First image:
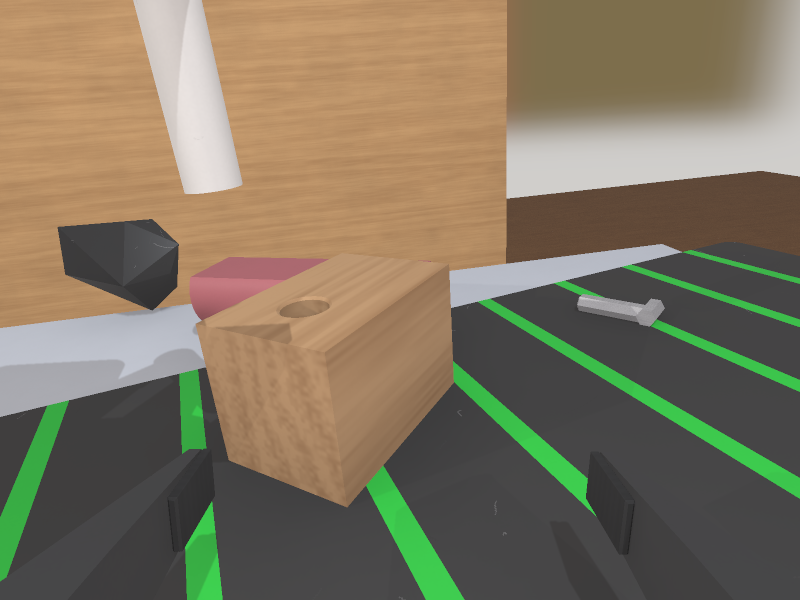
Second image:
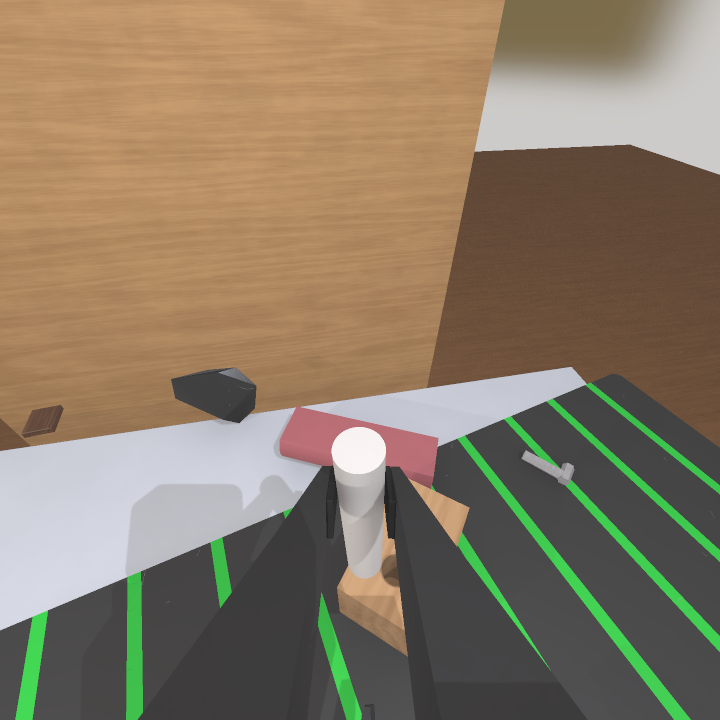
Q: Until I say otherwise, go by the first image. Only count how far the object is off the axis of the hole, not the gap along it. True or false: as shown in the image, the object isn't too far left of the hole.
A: False
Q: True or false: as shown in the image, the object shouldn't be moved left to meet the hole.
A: True
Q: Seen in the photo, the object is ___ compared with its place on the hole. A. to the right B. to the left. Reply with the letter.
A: B
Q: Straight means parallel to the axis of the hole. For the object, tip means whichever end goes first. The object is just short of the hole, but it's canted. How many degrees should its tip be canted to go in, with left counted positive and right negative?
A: +2°
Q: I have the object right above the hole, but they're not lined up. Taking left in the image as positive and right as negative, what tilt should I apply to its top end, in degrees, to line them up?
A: -2°
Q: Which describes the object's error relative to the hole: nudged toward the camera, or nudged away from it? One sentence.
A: It's nudged toward the camera.
